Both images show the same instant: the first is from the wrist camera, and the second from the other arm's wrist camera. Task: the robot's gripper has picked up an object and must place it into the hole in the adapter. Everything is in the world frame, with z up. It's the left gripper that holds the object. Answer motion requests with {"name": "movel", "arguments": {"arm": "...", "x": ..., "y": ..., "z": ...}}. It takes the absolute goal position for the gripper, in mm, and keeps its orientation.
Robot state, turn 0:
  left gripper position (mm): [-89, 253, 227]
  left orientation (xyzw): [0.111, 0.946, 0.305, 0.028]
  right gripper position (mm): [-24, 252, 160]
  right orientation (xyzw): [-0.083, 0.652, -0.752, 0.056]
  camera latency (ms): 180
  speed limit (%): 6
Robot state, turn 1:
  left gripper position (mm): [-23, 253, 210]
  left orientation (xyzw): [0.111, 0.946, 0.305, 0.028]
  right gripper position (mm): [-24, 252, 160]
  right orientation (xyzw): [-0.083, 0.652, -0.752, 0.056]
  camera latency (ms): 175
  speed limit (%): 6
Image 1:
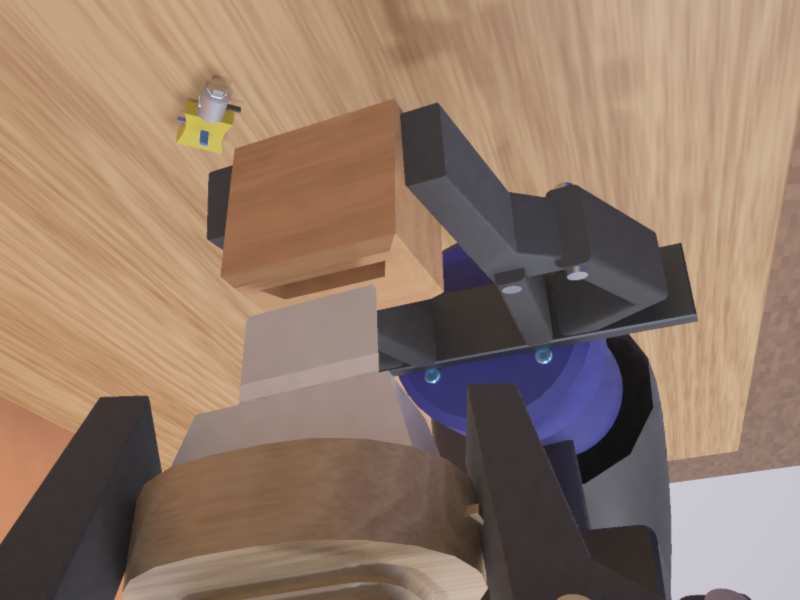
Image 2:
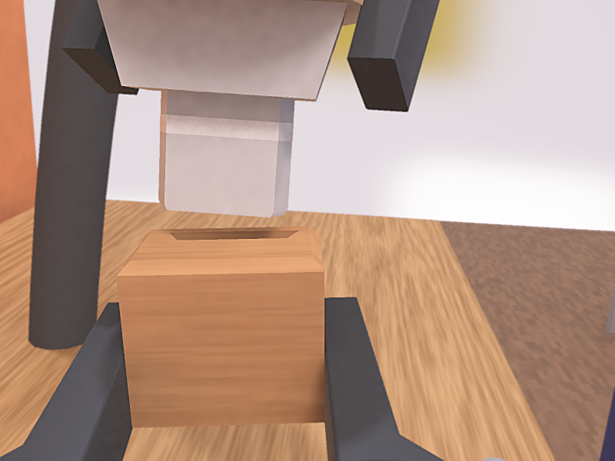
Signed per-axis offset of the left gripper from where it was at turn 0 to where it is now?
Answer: [66, 0, -17]

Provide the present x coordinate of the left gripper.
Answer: -23

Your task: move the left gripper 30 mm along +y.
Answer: {"name": "movel", "arguments": {"arm": "left", "x": -23, "y": 283, "z": 210}}
